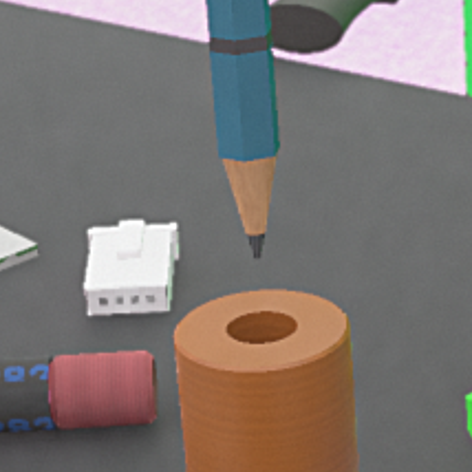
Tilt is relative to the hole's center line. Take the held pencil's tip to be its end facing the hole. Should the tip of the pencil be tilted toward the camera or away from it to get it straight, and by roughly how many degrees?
Away from the camera, 6°

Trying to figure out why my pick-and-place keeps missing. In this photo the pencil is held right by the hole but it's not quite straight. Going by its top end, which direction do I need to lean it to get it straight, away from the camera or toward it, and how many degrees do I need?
Toward the camera, 6°

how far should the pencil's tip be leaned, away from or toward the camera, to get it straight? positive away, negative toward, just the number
+6°
